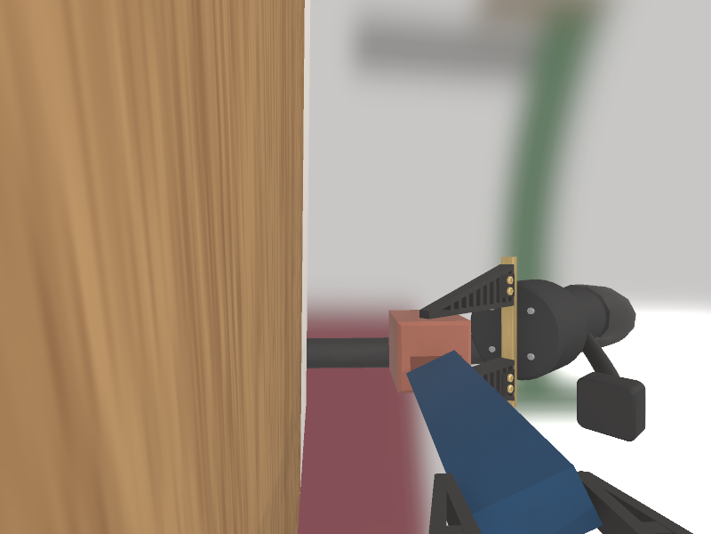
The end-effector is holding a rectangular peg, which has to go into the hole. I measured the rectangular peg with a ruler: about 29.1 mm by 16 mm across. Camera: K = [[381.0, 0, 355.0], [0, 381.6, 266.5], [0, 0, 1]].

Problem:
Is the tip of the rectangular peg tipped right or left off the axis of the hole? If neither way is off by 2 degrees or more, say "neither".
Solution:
neither

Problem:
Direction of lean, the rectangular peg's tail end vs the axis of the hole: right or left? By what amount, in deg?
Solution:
1 degree left

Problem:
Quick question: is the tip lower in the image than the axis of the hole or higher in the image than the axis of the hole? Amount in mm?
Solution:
0.5 mm higher

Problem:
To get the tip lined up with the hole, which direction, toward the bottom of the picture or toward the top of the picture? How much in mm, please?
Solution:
0.5 mm down

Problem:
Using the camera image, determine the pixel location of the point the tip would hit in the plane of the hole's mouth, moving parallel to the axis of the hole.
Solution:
(432, 369)

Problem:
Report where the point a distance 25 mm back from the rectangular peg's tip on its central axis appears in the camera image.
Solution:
(447, 390)

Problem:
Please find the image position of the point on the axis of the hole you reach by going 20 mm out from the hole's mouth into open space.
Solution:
(444, 381)

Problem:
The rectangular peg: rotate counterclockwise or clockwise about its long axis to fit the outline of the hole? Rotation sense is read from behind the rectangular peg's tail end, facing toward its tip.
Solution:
Clockwise

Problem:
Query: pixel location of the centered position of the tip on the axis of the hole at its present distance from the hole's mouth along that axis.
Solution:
(440, 375)

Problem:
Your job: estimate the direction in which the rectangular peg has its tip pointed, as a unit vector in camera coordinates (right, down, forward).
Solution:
[0.01, -0.02, 1.00]

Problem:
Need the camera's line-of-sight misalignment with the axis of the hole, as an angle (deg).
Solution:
20

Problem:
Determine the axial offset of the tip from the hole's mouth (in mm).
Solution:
10.1

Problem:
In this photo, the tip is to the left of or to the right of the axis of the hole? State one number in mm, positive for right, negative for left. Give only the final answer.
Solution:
-2.1

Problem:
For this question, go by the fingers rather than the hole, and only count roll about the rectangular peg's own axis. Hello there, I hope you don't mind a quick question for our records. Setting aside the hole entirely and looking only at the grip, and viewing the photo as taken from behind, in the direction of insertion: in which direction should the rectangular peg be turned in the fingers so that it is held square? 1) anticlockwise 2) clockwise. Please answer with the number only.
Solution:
2

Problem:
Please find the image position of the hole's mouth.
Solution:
(436, 370)
